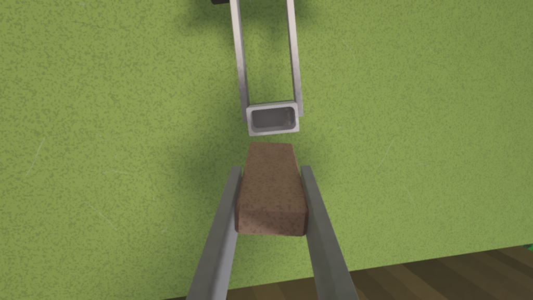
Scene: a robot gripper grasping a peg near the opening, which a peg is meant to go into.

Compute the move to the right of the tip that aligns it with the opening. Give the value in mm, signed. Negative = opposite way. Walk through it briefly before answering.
Tip at [270, 151], opening at [272, 119]
Gap along the axis ≈ 7.0 mm
Pushed straight in, it lands at [271, 147]
Its miss has a component of 1.6 px to the left
Scale that way ≈ 2.16 px/mm
Offset = 1.6 / 2.16 = 0.7 mm
=> 0.7

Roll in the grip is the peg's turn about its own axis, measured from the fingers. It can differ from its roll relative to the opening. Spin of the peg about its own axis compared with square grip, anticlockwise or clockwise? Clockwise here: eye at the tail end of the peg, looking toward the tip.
clockwise

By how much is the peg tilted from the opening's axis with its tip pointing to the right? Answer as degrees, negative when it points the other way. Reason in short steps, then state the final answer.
Tip at [270, 151]
50 mm back along its center line: [271, 204]
If it were straight, that would be at [268, 192]
The difference has a component of 2.4 px to the right
At about 3.52 px/mm, that's 2.4 / 3.52 = 0.7 mm
Its tail end leans asin(0.7 / 50) = 1° that way, so its tip points to the left
=> -1

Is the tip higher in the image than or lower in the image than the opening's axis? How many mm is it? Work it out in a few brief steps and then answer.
Tip at [270, 151], opening at [272, 119]
Gap along the axis ≈ 7.0 mm
Pushed straight in, it lands at [271, 147]
Its miss has a component of 28.1 px toward the bottom of the picture
Scale that way ≈ 2.14 px/mm
Offset = 28.1 / 2.14 = 13.1 mm
=> lower, 13.1 mm

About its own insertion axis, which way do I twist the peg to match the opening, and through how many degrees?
Counterclockwise, through 9 degrees.

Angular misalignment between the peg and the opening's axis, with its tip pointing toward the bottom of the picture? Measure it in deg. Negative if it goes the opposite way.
-4

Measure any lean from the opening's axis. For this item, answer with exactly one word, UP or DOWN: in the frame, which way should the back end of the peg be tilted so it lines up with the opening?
UP

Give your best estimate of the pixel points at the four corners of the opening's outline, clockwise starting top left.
[249, 110], [294, 106], [296, 128], [251, 133]

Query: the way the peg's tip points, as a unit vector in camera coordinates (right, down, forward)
[0.01, -0.30, 0.95]

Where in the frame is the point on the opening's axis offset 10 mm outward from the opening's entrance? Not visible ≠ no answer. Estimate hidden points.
[272, 122]
